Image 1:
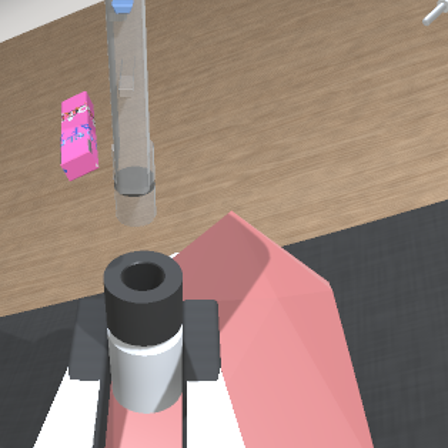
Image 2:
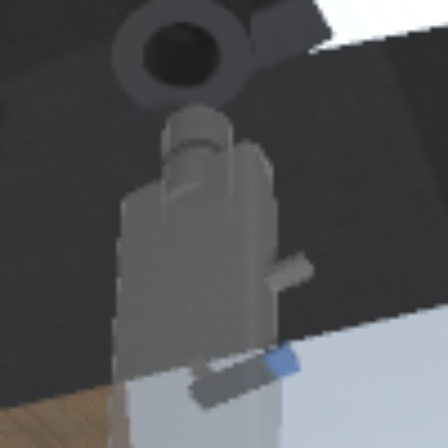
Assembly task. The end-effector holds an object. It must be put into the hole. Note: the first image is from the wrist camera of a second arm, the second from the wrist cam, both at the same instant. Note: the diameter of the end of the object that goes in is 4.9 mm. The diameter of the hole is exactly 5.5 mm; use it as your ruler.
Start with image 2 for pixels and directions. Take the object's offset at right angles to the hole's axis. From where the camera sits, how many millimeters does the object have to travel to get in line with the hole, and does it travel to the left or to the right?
1 mm, to the left
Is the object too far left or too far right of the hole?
right
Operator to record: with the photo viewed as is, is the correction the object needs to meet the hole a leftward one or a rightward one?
Leftward
